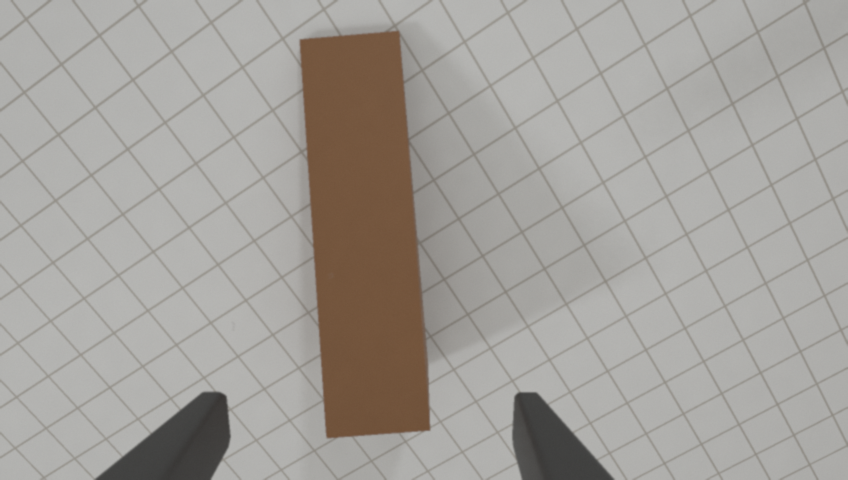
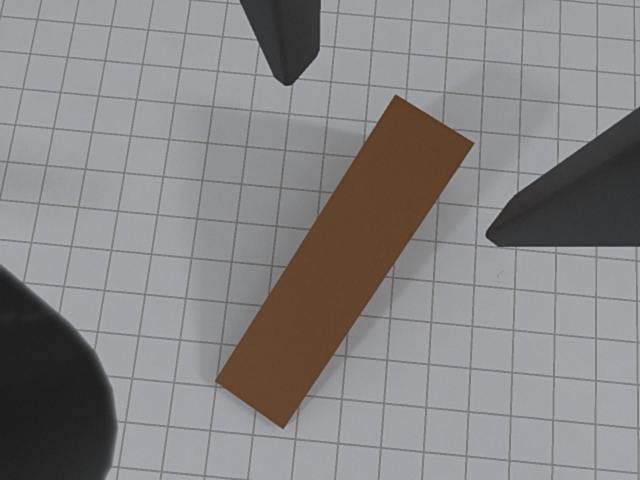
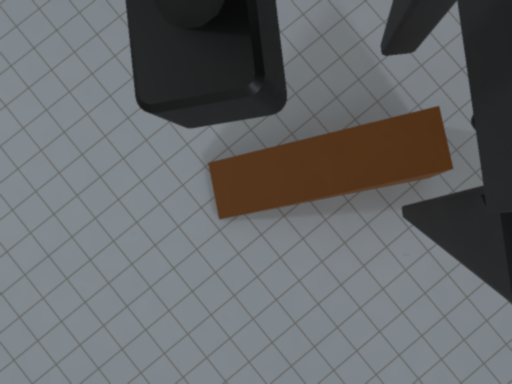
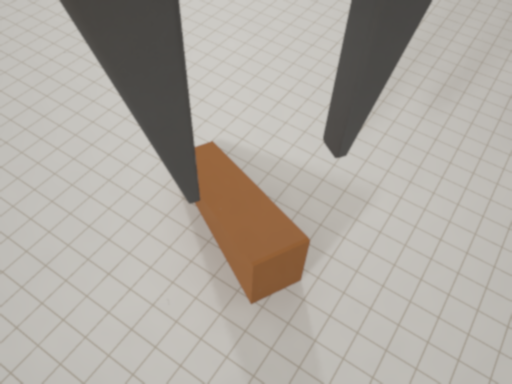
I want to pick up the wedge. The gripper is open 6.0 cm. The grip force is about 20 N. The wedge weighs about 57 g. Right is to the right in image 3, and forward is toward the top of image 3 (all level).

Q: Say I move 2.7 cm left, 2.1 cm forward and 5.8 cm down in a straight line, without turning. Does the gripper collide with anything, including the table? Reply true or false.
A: true
